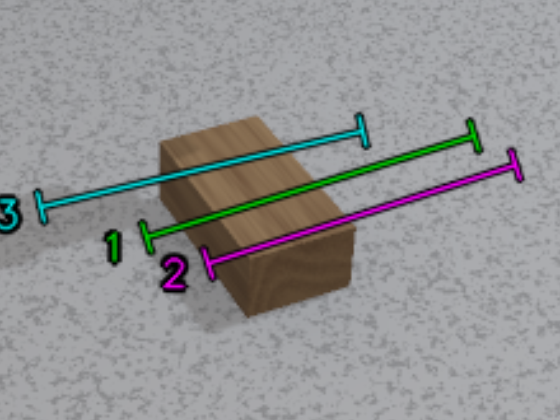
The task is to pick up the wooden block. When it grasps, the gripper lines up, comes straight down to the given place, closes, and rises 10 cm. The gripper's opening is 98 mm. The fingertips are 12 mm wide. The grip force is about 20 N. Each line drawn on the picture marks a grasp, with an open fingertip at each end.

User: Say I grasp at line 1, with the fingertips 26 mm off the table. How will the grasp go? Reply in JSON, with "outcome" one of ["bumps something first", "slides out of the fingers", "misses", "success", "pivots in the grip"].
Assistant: {"outcome": "misses"}
